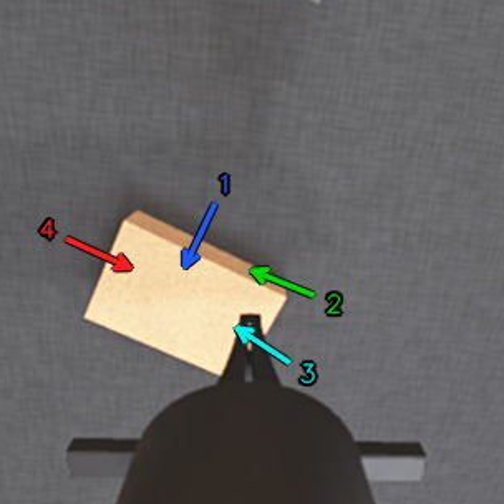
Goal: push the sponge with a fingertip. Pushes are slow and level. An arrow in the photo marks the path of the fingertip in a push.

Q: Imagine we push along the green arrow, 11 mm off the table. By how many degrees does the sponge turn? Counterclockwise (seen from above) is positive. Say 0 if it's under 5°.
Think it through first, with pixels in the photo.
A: The push goes from [312, 294] to [252, 270].
In the photo, it goes mostly left.
The center of mass is at [188, 297].
The push's line passes above the center of mass.
Pushing left, above the center of mass, turns it counterclockwise.
Answer: 13
